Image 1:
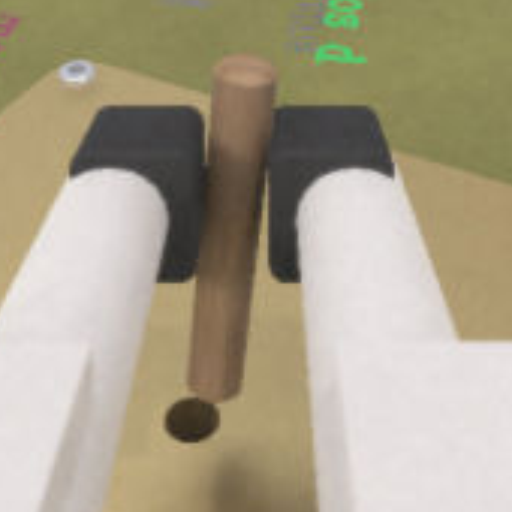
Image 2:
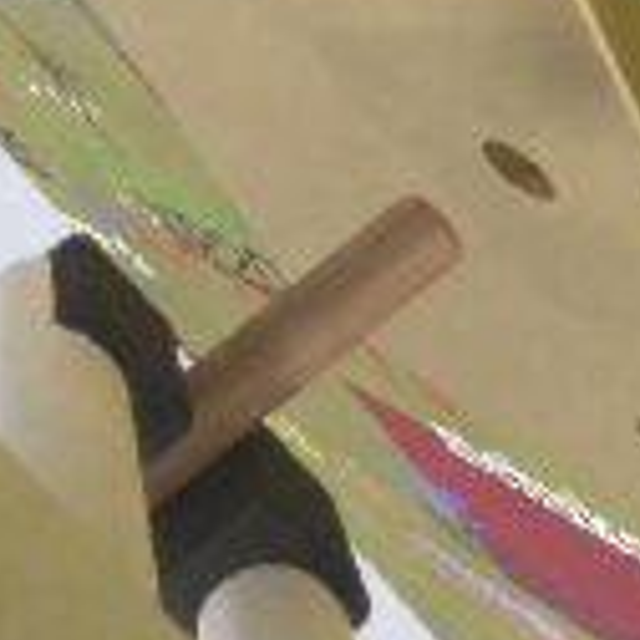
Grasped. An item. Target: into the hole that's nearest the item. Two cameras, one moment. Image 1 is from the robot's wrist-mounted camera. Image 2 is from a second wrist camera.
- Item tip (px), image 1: [213, 388]
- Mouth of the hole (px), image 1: [192, 419]
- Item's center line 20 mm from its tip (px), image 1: [230, 223]
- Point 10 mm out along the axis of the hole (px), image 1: [185, 356]
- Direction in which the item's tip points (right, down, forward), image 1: [-0.10, 0.89, 0.44]
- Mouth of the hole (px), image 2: [518, 170]
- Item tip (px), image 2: [440, 221]
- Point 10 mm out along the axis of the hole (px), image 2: [429, 276]
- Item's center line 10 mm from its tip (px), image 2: [324, 314]
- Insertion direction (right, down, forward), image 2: [0.67, -0.70, 0.23]
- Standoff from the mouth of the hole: 7 mm
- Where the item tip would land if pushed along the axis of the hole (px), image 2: [508, 141]
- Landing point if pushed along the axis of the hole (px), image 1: [217, 435]
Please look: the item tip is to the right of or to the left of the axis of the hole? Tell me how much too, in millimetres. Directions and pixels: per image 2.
Left, 2 mm
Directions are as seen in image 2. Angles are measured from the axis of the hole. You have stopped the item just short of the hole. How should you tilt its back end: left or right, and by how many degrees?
Right, 10°
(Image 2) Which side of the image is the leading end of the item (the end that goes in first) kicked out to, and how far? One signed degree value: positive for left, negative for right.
-10°
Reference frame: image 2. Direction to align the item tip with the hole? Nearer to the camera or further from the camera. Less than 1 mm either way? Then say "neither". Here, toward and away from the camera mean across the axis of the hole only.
Further
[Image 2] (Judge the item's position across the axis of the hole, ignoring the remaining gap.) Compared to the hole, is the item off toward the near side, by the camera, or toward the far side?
Toward the near side, 3 mm.
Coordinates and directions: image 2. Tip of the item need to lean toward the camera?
No
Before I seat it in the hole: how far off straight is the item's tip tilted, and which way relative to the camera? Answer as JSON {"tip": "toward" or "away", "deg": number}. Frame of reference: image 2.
{"tip": "toward", "deg": 6}
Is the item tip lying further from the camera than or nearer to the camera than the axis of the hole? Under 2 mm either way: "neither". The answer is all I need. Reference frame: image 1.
Nearer
